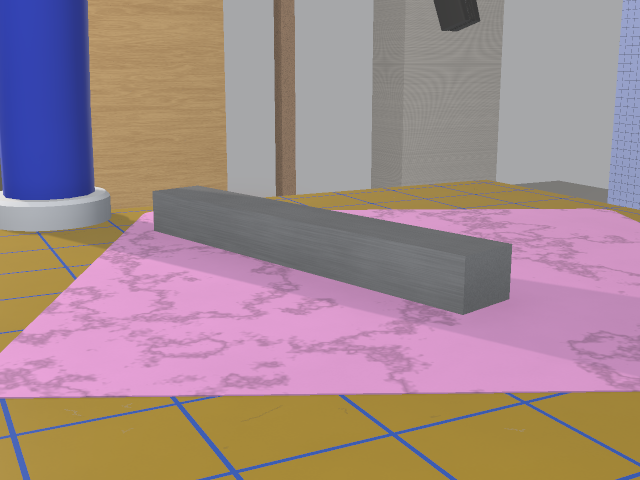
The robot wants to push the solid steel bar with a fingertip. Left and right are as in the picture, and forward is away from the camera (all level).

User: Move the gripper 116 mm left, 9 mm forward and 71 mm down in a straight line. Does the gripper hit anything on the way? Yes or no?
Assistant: No
